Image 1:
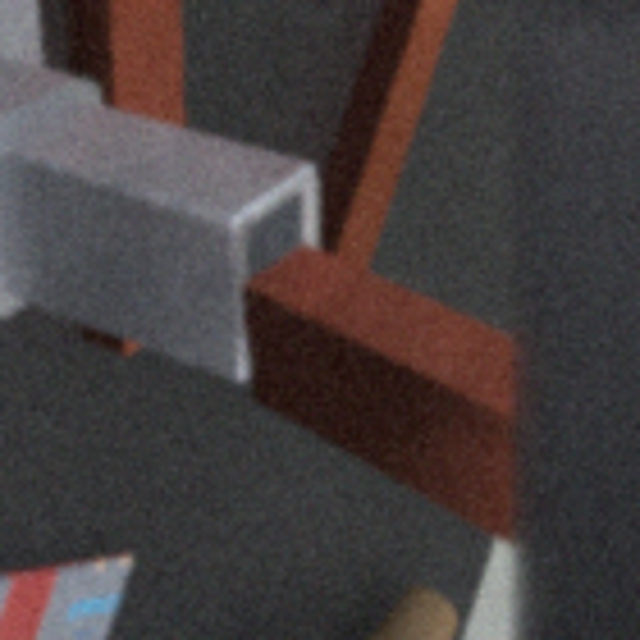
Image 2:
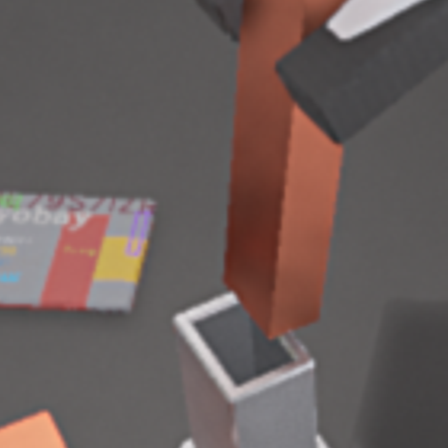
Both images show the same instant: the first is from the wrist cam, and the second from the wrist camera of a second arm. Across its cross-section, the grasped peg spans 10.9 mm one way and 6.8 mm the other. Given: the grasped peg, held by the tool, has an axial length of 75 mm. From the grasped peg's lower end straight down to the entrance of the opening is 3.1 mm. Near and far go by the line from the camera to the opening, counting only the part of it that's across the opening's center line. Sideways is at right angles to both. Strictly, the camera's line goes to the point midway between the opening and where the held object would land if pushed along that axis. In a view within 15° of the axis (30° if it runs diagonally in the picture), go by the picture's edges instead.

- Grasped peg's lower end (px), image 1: x=278, y=320
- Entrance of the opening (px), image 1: x=281, y=271
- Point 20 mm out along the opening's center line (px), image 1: x=489, y=337
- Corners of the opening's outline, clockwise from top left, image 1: x=249, y=230, x=306, y=189, x=311, y=308, x=255, y=356
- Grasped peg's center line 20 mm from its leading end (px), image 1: x=474, y=419
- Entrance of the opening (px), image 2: x=242, y=339
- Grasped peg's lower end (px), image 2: x=270, y=301
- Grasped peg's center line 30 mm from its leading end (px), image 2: x=292, y=91
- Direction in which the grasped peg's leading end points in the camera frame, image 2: [-0.14, 0.72, 0.68]
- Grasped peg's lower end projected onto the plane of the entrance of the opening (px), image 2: x=271, y=318
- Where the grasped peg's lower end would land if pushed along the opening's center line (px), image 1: x=248, y=310

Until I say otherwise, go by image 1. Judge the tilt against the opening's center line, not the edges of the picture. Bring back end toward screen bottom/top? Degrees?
Toward screen top, 6°

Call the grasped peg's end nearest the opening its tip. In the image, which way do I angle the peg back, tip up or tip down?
Tip down

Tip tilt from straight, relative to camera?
6° away from the camera.

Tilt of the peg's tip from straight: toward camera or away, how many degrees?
Away, 6°

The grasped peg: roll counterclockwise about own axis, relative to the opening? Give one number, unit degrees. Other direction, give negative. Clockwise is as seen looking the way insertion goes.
2

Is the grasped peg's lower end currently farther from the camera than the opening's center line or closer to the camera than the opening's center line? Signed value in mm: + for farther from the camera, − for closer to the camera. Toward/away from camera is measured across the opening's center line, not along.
-3

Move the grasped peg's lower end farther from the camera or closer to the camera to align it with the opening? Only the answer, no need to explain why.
Farther

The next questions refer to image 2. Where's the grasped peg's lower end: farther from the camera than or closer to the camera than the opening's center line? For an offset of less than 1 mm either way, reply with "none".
Farther

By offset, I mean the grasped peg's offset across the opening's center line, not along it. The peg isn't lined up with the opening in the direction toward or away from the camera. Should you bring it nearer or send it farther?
Nearer
